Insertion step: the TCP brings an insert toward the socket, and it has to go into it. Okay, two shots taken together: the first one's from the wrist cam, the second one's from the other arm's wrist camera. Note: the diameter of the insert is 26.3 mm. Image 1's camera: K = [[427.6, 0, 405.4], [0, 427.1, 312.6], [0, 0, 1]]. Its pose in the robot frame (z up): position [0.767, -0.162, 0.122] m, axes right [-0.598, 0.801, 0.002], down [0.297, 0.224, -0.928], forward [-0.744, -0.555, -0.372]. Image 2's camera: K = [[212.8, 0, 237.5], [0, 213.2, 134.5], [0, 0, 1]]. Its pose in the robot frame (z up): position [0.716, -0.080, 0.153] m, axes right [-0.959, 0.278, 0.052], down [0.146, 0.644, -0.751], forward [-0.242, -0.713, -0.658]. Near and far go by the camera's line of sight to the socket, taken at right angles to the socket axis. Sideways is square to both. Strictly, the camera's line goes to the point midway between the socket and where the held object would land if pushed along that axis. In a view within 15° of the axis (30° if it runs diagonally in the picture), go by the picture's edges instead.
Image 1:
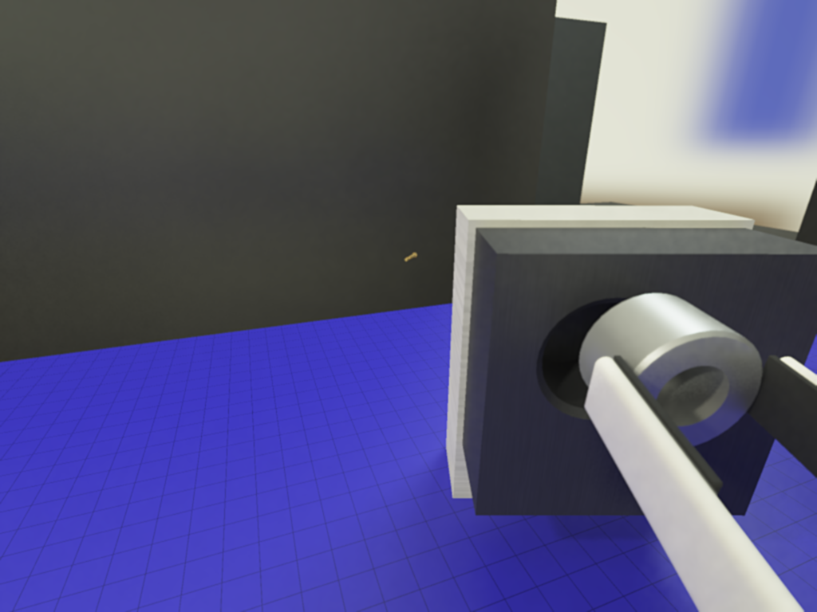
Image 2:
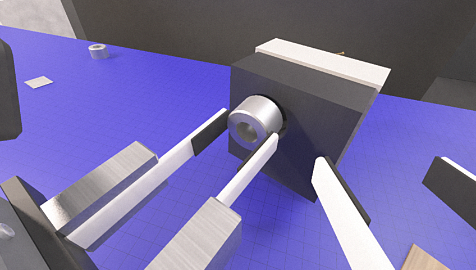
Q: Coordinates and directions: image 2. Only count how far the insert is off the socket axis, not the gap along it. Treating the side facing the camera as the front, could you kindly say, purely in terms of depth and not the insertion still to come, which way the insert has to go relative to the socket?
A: Toward the back
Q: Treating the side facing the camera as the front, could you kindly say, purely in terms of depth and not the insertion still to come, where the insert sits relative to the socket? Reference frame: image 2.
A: In front of it
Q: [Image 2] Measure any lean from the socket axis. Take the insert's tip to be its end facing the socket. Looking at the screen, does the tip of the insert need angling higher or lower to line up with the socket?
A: Lower
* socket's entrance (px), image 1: [605, 362]
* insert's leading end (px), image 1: [639, 350]
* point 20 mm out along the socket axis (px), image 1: [649, 411]
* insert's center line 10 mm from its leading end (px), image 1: [669, 376]
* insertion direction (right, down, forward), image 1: [0.00, -0.37, 0.93]
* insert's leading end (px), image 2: [261, 116]
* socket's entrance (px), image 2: [264, 118]
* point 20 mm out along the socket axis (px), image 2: [245, 134]
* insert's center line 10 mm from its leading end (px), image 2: [252, 125]
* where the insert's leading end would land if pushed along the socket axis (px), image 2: [269, 109]
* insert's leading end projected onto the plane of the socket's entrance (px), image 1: [620, 333]
